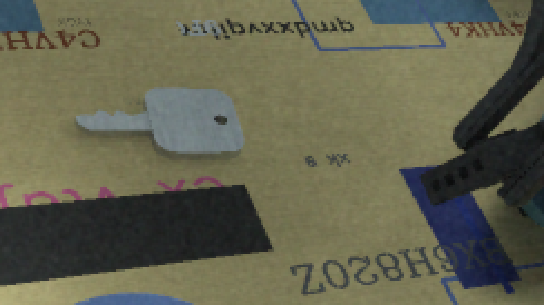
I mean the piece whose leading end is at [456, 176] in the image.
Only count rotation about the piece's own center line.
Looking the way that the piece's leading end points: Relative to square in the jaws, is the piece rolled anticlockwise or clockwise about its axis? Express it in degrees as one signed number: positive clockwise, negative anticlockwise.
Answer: -27
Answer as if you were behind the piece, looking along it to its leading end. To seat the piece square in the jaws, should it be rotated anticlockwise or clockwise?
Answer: Clockwise
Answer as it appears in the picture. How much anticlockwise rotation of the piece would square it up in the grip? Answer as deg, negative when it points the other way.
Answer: 27
